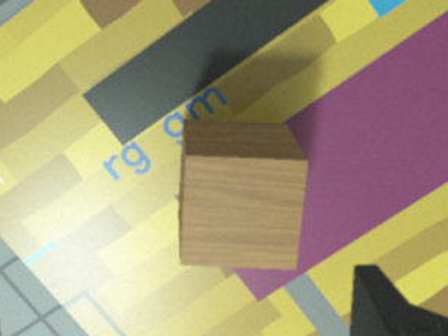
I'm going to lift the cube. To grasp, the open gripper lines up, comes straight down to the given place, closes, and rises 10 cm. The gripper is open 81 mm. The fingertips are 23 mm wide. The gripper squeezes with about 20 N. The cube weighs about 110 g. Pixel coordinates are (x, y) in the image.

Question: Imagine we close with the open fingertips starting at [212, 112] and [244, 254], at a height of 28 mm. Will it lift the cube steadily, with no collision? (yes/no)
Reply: yes
